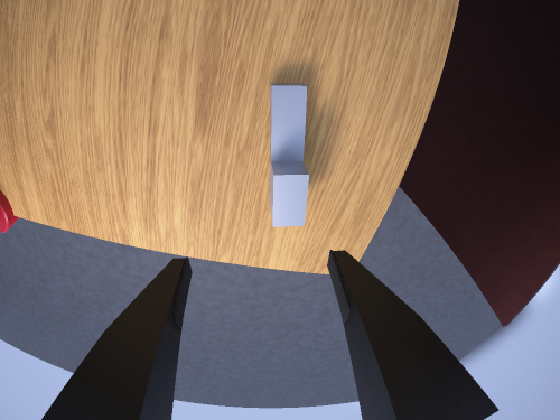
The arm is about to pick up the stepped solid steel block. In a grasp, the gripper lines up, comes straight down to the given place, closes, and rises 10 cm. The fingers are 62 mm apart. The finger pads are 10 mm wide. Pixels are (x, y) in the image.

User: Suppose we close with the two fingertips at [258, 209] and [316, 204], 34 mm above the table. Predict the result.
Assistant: It swings in the fingers, since they grip too far from its center of mass.
